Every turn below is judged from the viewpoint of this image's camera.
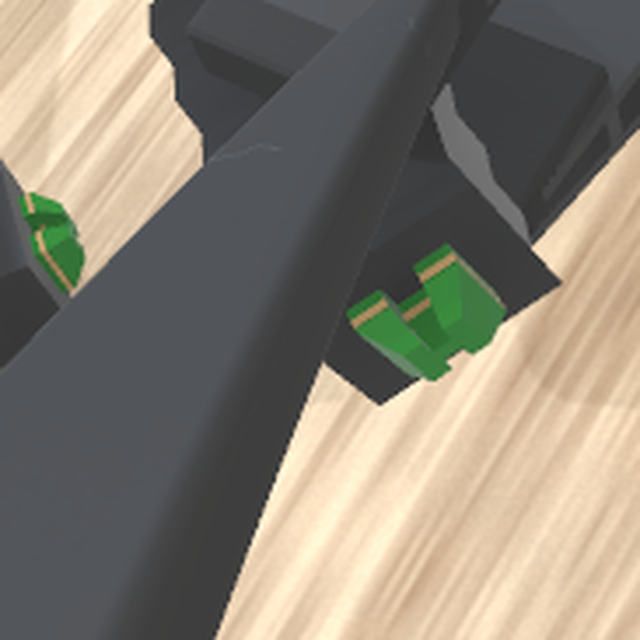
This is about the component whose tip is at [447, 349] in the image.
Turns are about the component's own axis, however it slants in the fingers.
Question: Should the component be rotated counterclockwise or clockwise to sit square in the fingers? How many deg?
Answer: 13 degrees clockwise
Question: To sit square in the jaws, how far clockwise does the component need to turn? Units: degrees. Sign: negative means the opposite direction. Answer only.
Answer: 13
